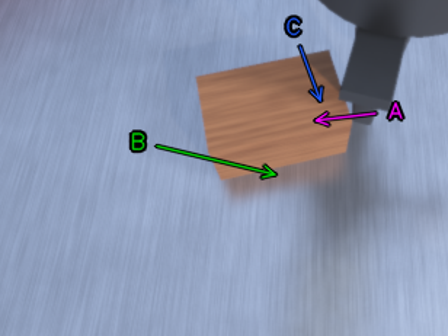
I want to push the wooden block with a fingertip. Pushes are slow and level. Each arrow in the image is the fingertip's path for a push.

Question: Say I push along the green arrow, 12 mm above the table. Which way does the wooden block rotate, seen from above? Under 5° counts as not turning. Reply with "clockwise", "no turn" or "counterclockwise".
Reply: counterclockwise

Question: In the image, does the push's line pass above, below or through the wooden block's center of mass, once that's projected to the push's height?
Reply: Below it

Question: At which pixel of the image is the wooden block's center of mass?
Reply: (274, 116)

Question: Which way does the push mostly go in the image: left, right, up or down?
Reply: right
